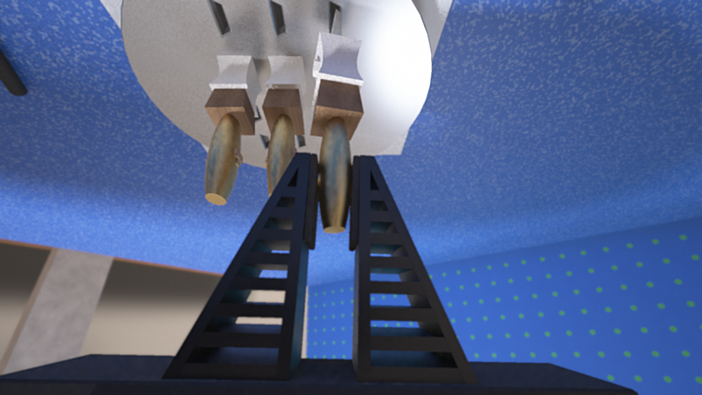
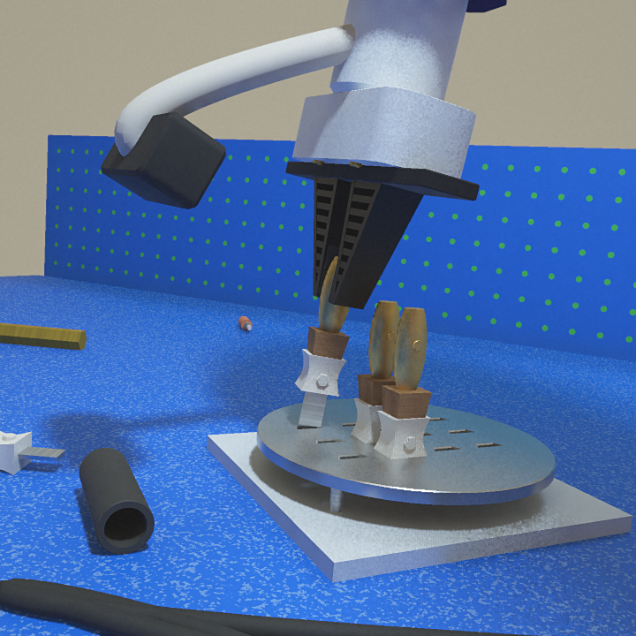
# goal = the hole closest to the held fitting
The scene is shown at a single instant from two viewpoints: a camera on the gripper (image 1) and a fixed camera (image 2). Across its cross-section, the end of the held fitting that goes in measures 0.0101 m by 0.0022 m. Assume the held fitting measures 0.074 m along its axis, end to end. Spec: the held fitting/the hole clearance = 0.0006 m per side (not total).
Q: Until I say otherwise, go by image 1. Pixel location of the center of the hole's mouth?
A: (335, 20)

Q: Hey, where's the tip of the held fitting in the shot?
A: (336, 22)

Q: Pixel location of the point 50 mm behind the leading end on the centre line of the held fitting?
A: (335, 149)

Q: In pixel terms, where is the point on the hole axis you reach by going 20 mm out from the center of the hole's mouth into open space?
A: (336, 58)

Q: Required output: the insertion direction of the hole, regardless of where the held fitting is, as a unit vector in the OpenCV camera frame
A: [-0.04, -0.89, 0.45]

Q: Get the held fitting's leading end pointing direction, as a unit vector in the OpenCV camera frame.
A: [-0.01, -0.94, 0.34]

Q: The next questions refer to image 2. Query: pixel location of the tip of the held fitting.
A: (309, 425)

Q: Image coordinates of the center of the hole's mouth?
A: (308, 427)

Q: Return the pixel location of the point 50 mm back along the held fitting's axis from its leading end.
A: (333, 312)

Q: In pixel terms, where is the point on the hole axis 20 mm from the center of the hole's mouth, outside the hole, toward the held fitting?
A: (312, 381)

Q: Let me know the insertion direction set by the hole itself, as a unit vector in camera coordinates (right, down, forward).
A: [-0.08, 0.99, 0.13]

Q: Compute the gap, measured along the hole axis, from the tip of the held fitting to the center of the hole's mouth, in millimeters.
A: 0.8 mm

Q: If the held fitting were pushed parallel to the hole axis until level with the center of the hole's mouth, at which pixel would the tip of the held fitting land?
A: (308, 426)

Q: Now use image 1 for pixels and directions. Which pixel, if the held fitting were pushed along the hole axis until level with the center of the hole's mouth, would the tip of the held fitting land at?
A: (336, 21)

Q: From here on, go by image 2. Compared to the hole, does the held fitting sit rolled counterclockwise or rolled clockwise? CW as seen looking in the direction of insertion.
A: clockwise

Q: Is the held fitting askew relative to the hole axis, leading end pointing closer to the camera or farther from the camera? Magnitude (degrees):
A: closer, 2°

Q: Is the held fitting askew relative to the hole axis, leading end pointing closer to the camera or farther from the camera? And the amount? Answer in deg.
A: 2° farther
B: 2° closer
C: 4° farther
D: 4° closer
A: B

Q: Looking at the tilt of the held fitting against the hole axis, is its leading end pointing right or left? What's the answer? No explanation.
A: left

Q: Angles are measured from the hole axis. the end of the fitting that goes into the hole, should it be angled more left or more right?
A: right
